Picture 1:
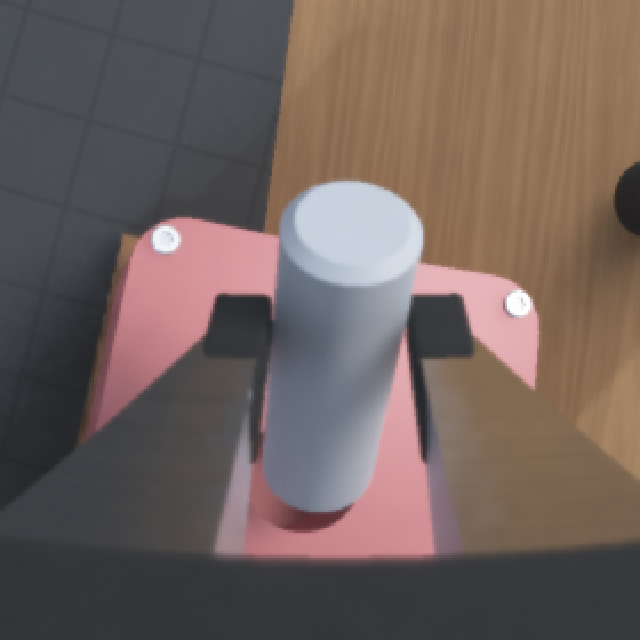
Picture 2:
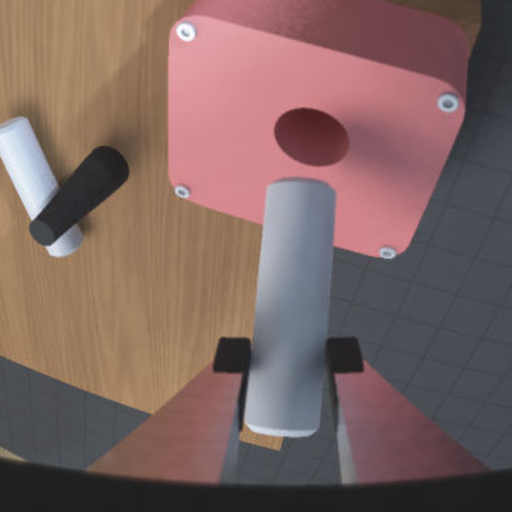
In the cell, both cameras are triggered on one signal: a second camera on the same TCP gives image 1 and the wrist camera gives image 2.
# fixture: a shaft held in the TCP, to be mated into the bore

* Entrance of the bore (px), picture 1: [302, 475]
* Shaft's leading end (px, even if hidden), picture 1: [316, 470]
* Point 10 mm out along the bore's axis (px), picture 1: [316, 474]
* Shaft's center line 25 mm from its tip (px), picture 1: [328, 391]
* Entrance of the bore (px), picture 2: [311, 138]
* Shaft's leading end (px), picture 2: [302, 184]
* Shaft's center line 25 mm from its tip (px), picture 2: [294, 279]
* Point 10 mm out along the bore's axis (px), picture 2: [302, 162]
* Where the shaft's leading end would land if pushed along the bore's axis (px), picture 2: [317, 141]
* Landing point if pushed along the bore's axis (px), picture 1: [292, 472]
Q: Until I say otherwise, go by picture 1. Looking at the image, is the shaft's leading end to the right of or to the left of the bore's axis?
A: Left
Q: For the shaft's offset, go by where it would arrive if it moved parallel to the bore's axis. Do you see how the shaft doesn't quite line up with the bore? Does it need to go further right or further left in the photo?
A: It needs to go further right.
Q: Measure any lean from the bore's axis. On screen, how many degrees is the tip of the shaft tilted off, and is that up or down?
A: 29°, down
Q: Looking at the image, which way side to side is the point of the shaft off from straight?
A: Right
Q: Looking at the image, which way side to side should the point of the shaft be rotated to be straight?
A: Left
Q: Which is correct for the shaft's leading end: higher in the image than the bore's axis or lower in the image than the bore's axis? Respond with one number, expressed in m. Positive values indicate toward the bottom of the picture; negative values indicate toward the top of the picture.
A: -0.0006
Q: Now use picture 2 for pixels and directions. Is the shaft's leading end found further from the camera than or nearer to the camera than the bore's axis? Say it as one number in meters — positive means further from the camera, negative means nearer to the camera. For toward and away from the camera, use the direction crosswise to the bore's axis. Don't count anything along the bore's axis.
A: 0.0001
